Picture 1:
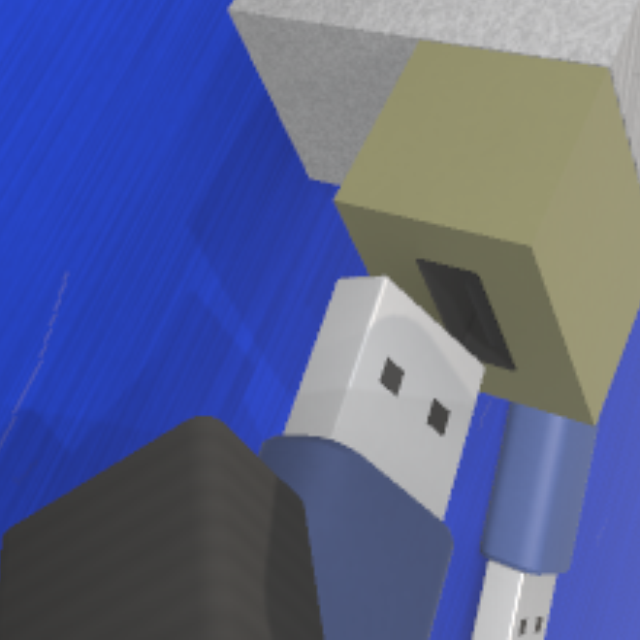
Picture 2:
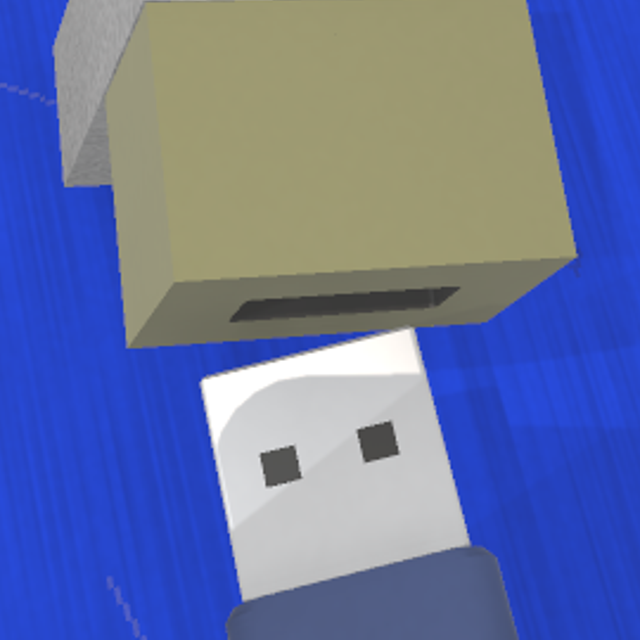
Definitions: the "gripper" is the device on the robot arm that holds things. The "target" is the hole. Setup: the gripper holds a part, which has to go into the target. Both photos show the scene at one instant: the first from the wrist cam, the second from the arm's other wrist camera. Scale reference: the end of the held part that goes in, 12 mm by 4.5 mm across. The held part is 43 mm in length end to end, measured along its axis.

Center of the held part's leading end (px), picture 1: (412,321)
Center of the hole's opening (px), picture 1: (467,316)
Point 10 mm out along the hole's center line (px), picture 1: (410,441)
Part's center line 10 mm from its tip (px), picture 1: (370,456)
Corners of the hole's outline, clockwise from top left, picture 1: (413,256), (478,273), (517,372), (457,354)
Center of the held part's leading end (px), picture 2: (309,360)
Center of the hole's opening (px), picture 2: (344,304)
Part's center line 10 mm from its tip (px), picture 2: (351,544)
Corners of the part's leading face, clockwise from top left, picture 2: (198,376), (413,323), (416,345), (210,397)
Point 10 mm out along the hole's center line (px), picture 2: (371,492)
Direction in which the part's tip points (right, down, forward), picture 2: [-0.21, -0.85, 0.49]
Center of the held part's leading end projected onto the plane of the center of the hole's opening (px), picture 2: (304,318)
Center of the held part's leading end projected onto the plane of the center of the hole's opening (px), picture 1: (426,293)

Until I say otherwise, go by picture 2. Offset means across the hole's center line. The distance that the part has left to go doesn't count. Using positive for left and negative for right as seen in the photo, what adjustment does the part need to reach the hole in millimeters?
-2.3 mm

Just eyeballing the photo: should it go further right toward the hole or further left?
It should go further right.

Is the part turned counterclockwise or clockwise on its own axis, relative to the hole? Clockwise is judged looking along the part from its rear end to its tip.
Counterclockwise

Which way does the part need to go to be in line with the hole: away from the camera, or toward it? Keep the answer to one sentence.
It needs to go toward the camera.

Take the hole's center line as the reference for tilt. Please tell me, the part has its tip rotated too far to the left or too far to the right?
Too far to the left.

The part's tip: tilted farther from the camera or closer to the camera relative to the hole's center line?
Farther
